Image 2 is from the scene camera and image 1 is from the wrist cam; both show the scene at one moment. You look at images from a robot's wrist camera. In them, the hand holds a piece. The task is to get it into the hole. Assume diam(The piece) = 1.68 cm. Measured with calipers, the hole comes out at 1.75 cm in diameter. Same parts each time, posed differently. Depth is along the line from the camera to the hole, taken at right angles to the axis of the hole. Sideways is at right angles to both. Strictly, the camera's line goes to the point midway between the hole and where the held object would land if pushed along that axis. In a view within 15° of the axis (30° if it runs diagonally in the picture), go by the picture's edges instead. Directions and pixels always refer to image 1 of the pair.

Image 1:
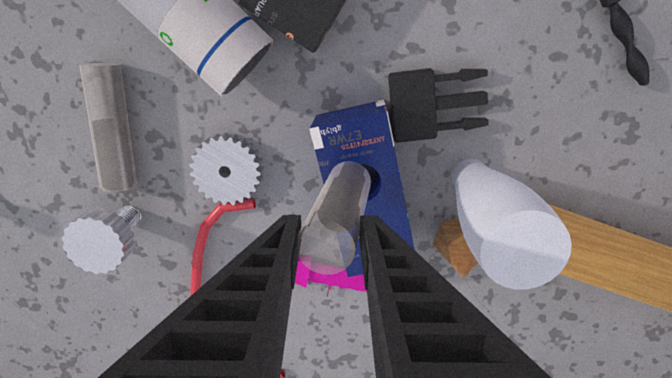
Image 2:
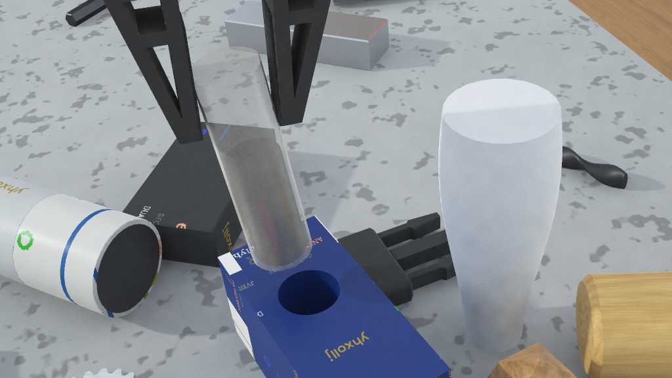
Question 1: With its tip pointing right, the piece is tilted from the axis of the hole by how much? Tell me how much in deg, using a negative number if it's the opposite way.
5
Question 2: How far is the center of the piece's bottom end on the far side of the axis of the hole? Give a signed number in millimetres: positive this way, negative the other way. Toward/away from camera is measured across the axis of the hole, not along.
-5.2
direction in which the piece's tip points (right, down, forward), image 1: [0.15, -0.34, 0.93]
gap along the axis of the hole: 12.3 mm

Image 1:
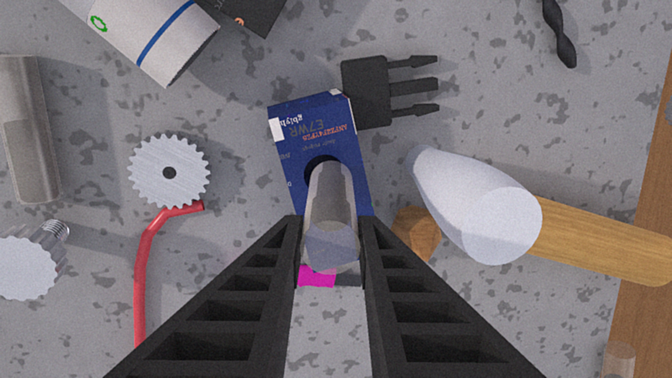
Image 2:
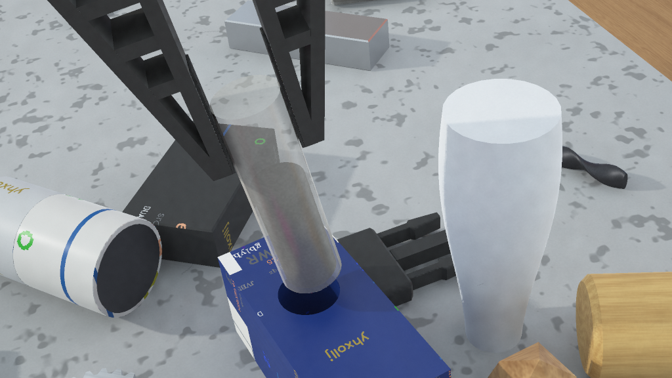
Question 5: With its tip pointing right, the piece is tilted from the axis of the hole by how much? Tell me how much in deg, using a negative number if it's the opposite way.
8
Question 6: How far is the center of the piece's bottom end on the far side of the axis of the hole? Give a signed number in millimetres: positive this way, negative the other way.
0.8
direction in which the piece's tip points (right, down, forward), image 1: [0.00, -0.34, 0.94]
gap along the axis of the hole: 7.1 mm

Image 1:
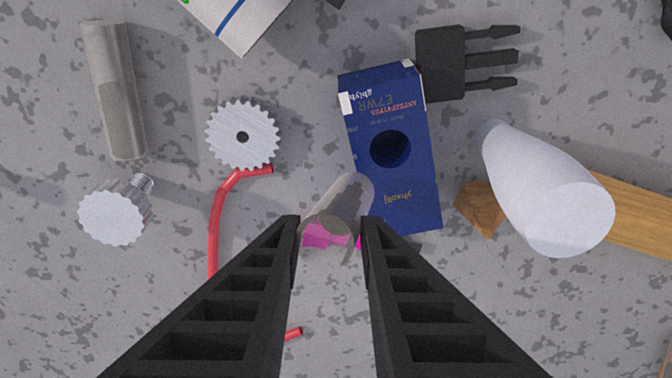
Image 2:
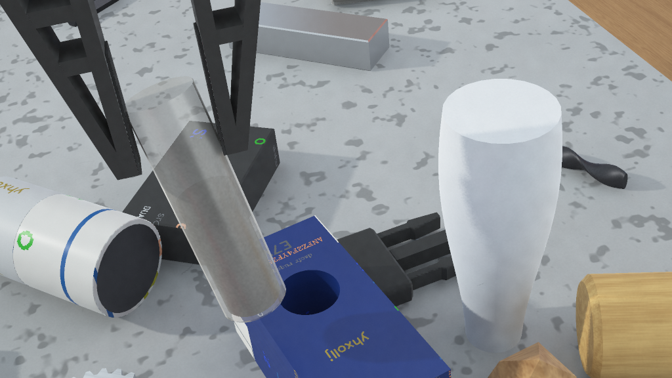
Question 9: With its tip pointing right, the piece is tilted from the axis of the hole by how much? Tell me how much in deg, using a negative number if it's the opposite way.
8
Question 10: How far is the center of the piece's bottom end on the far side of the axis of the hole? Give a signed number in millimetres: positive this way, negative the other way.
9.5
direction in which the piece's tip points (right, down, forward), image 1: [0.18, -0.24, 0.96]
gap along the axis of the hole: 14.0 mm
